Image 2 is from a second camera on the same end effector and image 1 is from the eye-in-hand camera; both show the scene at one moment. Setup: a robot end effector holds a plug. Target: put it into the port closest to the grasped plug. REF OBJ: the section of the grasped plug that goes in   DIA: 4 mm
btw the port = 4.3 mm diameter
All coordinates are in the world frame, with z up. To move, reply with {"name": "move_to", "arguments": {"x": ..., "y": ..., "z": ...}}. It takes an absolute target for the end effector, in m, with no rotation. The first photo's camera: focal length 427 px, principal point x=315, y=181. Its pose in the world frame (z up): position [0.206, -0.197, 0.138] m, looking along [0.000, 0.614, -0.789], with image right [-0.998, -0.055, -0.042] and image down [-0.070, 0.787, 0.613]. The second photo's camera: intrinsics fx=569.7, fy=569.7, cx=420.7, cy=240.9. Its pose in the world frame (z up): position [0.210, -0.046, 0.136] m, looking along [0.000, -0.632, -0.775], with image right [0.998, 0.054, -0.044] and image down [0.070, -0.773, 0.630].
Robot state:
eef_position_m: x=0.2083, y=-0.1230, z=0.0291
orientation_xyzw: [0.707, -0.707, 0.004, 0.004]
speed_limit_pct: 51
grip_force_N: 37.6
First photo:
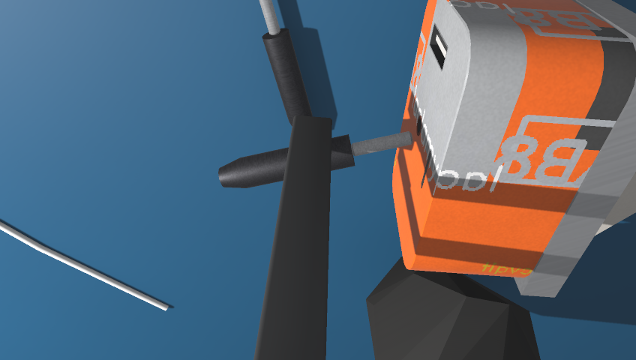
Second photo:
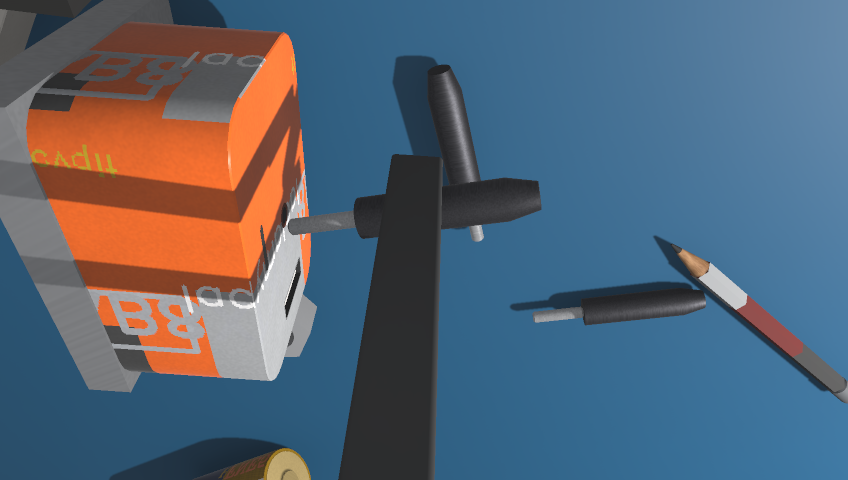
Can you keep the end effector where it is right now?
{"name": "move_to", "arguments": {"x": 0.2083, "y": -0.1230, "z": 0.0291}}
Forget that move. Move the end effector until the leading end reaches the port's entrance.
{"name": "move_to", "arguments": {"x": 0.2054, "y": -0.1239, "z": 0.0234}}
